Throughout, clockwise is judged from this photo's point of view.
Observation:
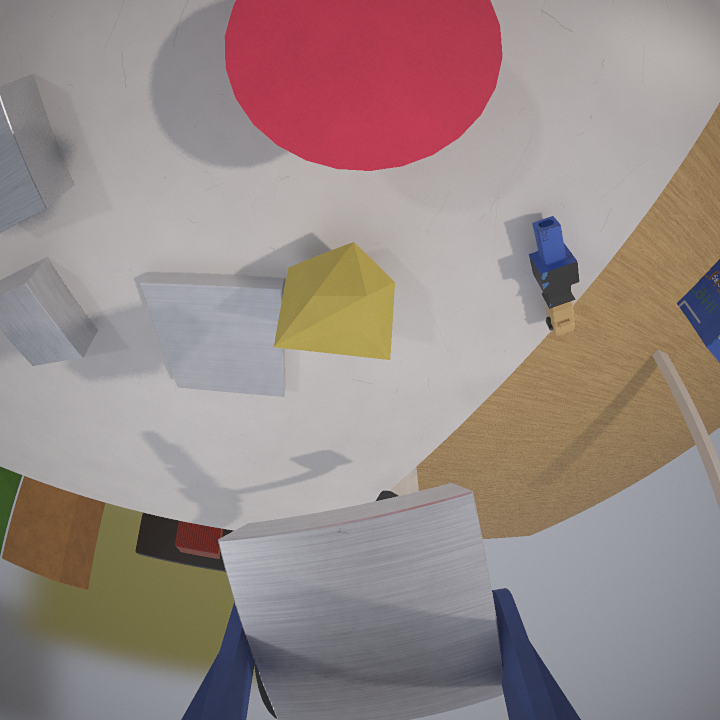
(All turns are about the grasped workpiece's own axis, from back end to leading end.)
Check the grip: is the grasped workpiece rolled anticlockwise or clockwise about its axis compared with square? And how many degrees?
anticlockwise, 10°
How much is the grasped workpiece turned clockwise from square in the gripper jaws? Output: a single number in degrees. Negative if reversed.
-10
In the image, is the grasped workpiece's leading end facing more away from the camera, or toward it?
away
